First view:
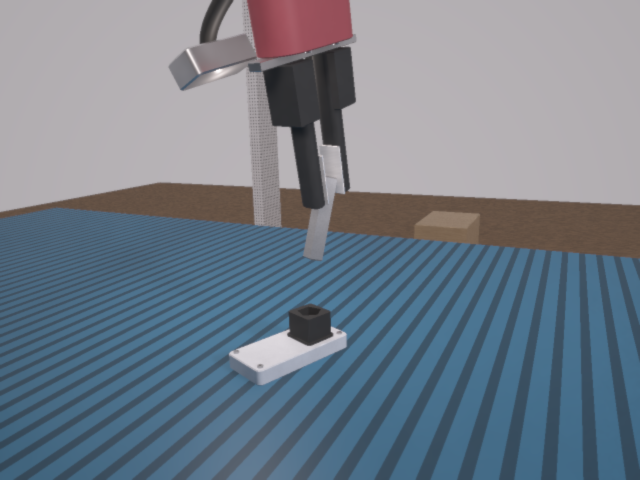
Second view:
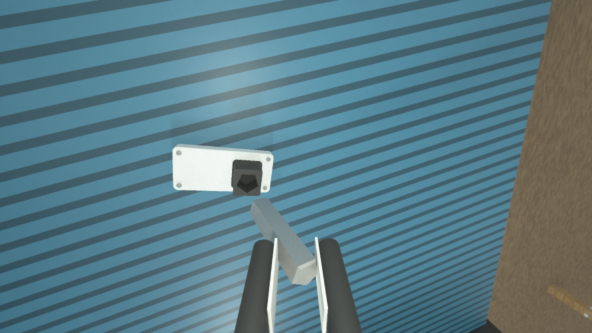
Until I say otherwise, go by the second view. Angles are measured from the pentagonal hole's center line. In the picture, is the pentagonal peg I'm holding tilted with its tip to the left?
Yes

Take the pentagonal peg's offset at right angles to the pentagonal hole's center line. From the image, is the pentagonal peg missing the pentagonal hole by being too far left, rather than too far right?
No

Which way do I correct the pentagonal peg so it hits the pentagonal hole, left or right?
left

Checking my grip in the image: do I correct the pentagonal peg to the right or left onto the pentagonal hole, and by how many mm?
Left, 6.5 mm

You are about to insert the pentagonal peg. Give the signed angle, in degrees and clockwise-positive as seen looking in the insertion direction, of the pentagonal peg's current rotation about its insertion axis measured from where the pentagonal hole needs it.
-9.5°

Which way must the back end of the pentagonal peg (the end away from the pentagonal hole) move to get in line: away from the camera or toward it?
Toward it

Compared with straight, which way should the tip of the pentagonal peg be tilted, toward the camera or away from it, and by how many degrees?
Away from the camera, 5.0°
